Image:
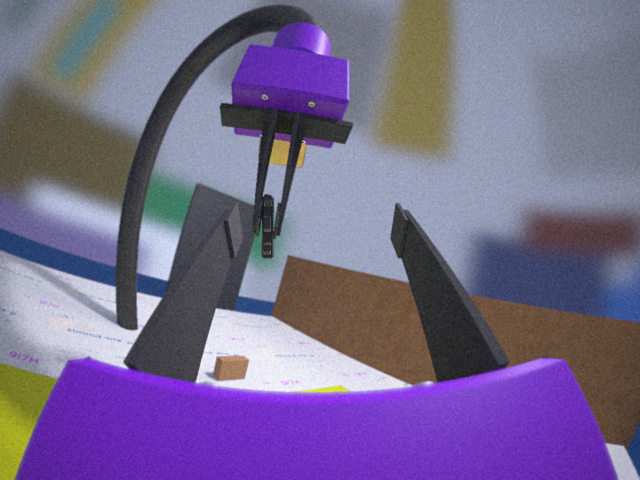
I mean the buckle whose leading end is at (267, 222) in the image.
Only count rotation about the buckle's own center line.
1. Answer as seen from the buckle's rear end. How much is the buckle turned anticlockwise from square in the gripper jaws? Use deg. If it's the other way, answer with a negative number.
-7

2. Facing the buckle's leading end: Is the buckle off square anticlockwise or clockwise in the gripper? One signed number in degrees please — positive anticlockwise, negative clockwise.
7
